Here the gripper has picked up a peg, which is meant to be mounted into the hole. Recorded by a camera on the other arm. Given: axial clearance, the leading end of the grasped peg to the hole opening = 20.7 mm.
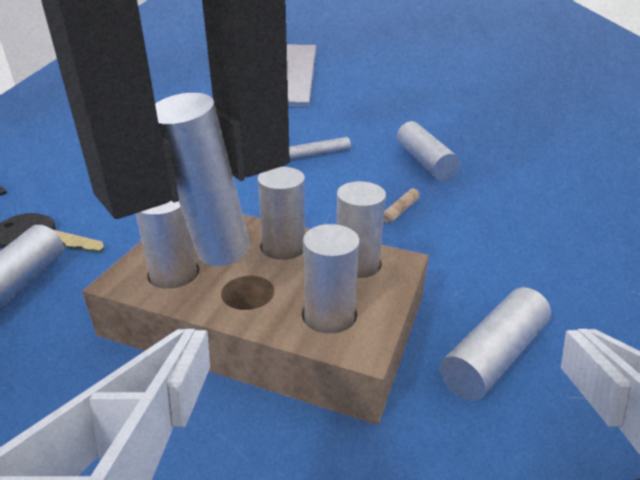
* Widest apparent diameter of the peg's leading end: 54 px
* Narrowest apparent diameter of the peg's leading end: 33 px
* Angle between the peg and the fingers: 9°

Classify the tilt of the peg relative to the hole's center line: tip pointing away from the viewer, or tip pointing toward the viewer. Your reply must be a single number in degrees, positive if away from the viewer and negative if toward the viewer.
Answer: 5
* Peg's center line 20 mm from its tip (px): (206, 190)
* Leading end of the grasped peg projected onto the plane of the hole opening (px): (230, 302)
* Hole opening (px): (247, 292)

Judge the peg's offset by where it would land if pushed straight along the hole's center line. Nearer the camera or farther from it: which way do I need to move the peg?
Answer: Farther from it.
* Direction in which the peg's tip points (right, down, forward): [0.10, 0.75, 0.65]
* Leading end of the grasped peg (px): (223, 247)

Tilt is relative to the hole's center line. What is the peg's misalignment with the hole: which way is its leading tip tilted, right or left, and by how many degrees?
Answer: Right, 8 degrees

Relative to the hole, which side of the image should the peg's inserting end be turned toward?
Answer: Left
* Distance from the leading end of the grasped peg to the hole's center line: 7 mm
